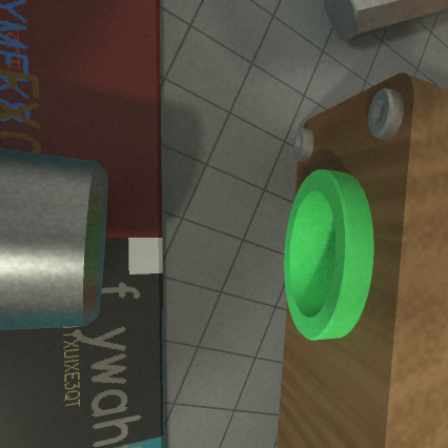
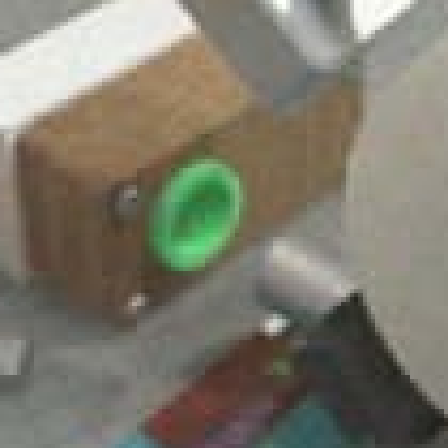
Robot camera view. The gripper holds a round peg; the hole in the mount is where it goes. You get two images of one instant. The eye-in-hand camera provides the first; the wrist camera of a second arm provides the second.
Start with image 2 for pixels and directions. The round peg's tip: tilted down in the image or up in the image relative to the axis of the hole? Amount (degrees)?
0°

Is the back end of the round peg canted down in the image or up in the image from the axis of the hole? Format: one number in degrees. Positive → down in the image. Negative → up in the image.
0

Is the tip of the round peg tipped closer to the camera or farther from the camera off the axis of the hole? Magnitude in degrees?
0°
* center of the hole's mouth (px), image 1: [309, 253]
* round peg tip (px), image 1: [102, 243]
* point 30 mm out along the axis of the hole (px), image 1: [54, 242]
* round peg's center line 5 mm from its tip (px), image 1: [46, 241]
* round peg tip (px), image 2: [280, 267]
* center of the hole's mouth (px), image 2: [202, 220]
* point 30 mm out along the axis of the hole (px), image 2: [294, 275]
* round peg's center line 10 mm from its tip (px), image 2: [312, 286]
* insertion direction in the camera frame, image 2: [-0.71, -0.40, 0.58]
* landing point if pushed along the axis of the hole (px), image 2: [202, 220]
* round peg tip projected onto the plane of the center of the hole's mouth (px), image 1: [309, 253]

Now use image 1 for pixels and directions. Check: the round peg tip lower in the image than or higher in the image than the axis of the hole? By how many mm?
0 mm
